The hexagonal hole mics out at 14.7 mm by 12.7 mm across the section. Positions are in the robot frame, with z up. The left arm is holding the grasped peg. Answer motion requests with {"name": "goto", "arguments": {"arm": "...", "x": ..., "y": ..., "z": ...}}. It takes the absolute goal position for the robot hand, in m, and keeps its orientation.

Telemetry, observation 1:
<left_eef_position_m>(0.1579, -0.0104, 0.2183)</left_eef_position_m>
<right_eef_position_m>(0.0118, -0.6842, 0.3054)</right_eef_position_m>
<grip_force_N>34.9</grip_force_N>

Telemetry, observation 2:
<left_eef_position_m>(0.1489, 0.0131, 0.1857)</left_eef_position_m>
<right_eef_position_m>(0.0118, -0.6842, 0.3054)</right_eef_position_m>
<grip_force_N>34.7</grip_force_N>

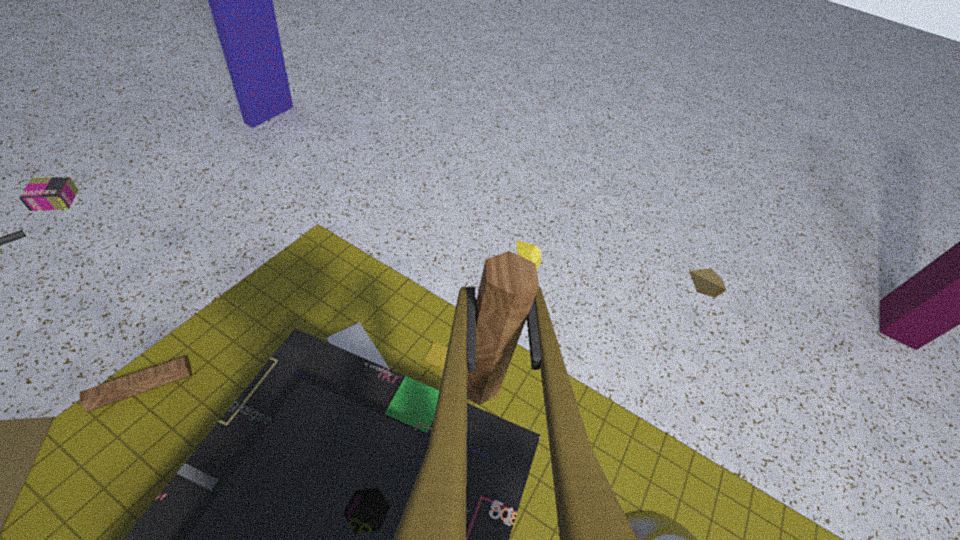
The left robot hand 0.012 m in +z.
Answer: {"name": "goto", "arguments": {"arm": "left", "x": 0.1489, "y": 0.0131, "z": 0.1977}}
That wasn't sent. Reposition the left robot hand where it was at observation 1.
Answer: {"name": "goto", "arguments": {"arm": "left", "x": 0.1579, "y": -0.0104, "z": 0.2183}}
